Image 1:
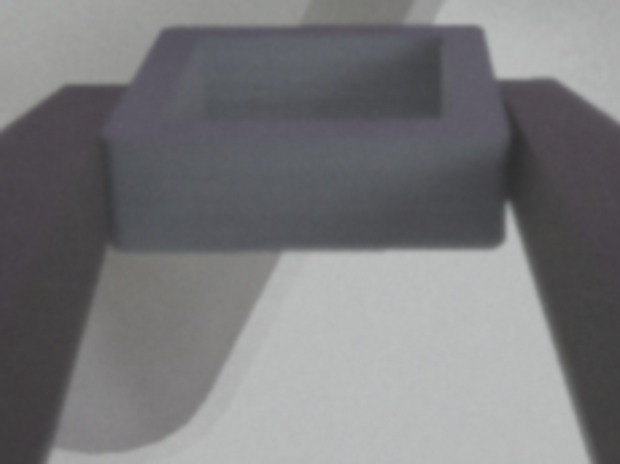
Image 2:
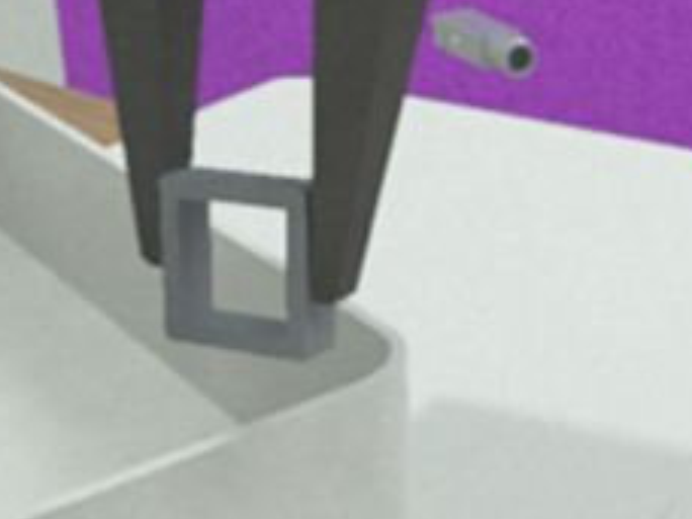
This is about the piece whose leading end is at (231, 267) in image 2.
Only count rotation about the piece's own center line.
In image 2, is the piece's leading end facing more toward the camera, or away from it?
Toward
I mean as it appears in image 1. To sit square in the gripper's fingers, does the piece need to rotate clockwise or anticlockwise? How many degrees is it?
Anticlockwise, 3°
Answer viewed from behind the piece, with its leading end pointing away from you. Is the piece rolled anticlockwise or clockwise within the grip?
Clockwise
